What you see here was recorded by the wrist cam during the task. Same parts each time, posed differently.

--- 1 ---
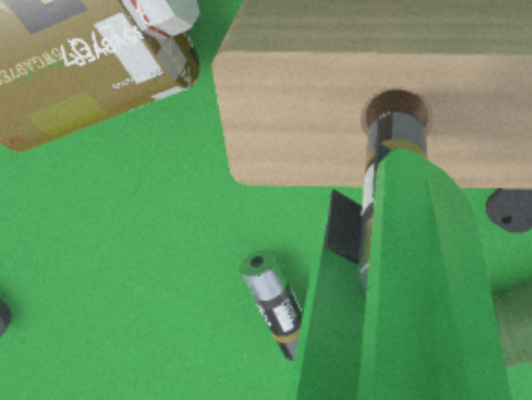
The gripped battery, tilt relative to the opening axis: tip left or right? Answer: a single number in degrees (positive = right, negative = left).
0
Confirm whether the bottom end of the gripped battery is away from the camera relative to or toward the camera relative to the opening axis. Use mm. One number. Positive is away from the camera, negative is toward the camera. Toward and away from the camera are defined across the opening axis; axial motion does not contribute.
0.0
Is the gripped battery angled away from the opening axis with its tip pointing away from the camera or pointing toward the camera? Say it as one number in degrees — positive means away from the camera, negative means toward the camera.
0
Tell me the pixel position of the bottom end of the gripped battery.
(396, 135)
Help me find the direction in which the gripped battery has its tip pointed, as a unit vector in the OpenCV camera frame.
[0.00, -0.60, 0.80]

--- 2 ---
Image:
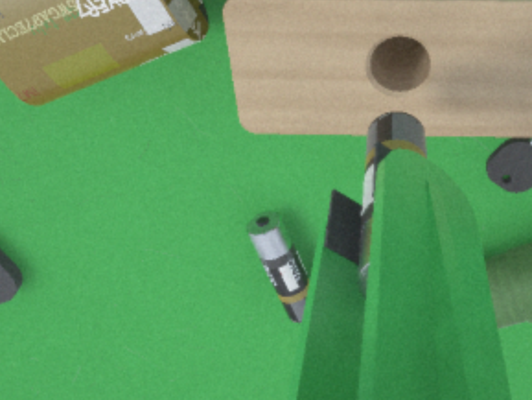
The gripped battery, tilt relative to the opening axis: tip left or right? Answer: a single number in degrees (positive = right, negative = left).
0
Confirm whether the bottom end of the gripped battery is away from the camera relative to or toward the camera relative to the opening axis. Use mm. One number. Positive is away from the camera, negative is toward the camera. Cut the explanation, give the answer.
8.1
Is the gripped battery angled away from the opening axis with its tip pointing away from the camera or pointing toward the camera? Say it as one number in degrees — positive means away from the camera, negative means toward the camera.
0
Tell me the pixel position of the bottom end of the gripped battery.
(396, 136)
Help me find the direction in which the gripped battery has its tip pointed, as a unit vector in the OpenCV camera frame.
[0.00, -0.60, 0.80]

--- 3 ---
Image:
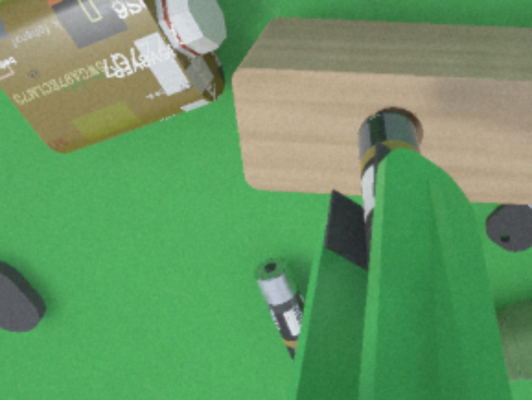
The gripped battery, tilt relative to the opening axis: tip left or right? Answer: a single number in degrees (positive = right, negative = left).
-10
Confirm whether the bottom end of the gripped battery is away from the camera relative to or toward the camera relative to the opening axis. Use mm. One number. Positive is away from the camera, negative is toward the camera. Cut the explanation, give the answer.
-11.0
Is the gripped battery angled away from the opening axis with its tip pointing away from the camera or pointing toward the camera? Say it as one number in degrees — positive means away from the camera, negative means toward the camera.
-3
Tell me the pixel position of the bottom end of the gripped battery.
(387, 135)
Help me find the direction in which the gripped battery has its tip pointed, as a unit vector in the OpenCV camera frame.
[-0.09, -0.61, 0.79]
